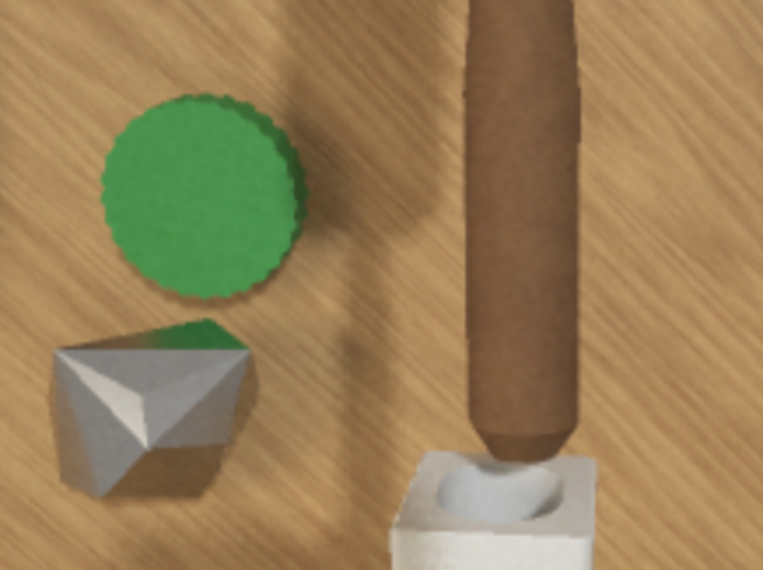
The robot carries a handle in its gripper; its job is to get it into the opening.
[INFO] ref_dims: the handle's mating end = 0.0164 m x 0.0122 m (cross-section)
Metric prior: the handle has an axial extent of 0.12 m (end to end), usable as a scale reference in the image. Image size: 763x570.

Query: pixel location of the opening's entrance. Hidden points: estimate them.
(500, 490)
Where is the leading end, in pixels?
(522, 452)
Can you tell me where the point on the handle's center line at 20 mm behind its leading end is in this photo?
(521, 278)
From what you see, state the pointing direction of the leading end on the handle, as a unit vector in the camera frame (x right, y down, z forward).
[0.01, 0.98, 0.21]
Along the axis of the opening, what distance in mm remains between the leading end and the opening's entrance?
4 mm
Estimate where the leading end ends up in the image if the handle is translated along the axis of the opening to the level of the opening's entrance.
(522, 484)
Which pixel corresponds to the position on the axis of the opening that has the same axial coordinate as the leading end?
(501, 458)
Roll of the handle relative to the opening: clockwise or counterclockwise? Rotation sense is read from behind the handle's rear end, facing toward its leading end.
counterclockwise
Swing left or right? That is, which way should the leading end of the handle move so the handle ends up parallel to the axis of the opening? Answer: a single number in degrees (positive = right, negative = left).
-1
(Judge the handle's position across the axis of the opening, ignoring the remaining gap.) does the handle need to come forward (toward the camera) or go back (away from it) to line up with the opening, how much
forward, 2 mm
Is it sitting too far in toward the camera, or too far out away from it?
Too far out away from it
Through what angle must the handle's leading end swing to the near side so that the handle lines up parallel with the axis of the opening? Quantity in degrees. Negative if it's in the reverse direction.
-6
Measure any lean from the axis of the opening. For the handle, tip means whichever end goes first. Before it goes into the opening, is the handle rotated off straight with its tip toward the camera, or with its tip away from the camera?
It's rotated with its tip toward the camera.
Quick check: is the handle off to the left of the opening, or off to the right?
It's off to the right.
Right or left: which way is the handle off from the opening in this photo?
It's off to the right.
